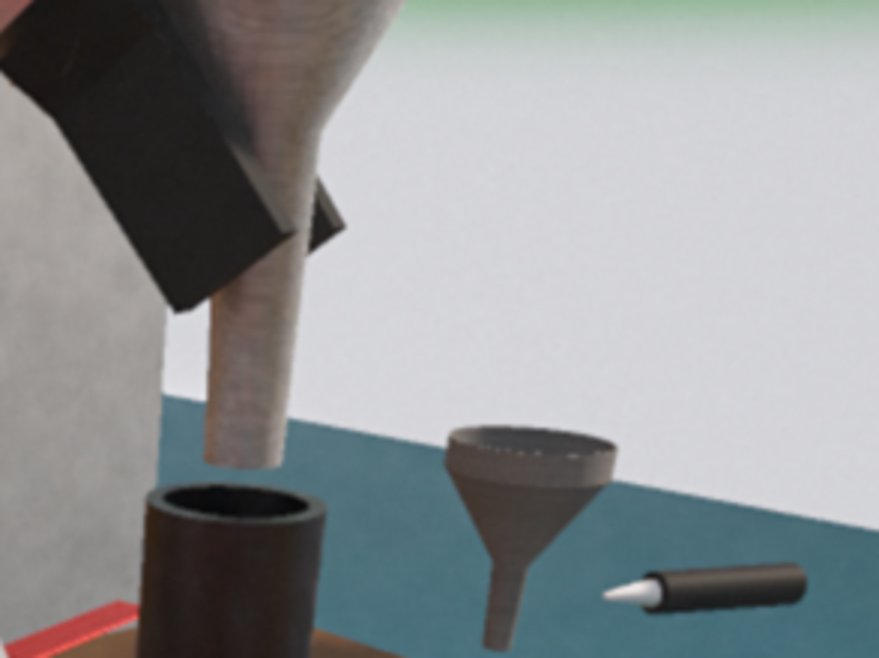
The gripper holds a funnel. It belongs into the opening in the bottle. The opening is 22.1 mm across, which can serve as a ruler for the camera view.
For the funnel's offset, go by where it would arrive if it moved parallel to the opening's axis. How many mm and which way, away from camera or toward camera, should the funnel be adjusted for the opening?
8.2 mm toward the camera.
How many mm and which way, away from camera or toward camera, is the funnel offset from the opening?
8.2 mm away from the camera.
